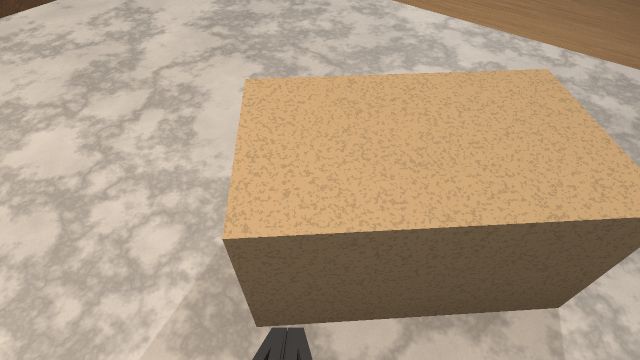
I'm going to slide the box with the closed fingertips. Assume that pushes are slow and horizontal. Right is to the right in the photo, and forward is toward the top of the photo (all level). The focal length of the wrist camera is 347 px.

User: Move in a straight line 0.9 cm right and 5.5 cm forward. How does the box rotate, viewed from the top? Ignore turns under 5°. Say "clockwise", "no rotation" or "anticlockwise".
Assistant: clockwise

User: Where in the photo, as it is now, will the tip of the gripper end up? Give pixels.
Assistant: (317, 203)

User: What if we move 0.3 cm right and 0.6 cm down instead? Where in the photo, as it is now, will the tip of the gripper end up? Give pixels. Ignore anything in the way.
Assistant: (298, 345)

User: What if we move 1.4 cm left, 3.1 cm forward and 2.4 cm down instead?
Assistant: (263, 281)

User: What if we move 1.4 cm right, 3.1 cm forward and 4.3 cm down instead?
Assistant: (327, 300)

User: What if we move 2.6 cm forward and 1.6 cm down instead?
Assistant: (294, 284)

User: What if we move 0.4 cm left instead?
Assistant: (275, 339)

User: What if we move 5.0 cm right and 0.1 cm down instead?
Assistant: (442, 340)
